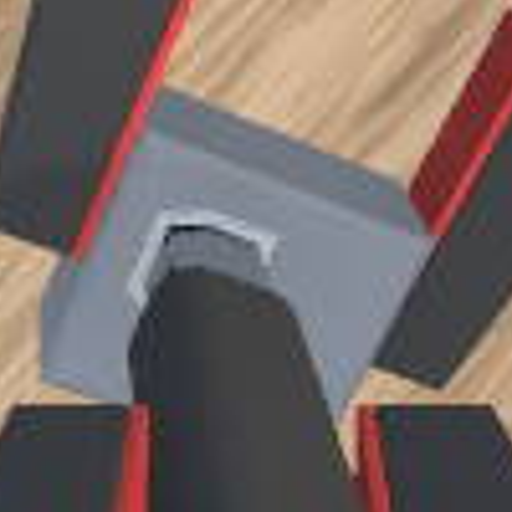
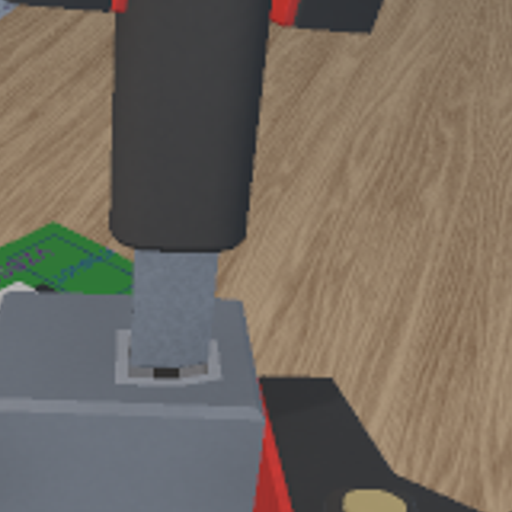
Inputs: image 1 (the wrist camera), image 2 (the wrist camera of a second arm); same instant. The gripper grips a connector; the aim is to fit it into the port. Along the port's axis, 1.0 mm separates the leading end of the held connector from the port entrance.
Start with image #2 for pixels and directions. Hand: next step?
It's lined up and straight, so guide it straight in.

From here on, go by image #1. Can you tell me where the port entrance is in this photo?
[197, 272]

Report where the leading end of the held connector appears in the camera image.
[198, 276]

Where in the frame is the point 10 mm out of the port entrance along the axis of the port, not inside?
[208, 323]

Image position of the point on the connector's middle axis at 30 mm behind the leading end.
[239, 458]

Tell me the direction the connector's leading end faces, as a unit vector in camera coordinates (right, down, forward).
[-0.10, -0.52, 0.85]

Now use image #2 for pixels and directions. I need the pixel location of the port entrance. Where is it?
[167, 357]

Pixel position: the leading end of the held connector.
[168, 348]

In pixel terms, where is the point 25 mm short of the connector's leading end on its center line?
[186, 78]

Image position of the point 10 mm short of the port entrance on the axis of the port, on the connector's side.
[174, 261]

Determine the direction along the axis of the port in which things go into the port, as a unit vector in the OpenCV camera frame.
[-0.02, 0.83, 0.56]

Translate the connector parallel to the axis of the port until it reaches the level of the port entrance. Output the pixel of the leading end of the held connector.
[167, 357]

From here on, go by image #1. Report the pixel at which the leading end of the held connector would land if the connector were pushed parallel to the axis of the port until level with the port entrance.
[197, 271]

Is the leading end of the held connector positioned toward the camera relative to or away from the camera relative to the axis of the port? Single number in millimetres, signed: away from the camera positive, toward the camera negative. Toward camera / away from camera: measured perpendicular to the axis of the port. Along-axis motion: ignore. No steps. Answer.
0
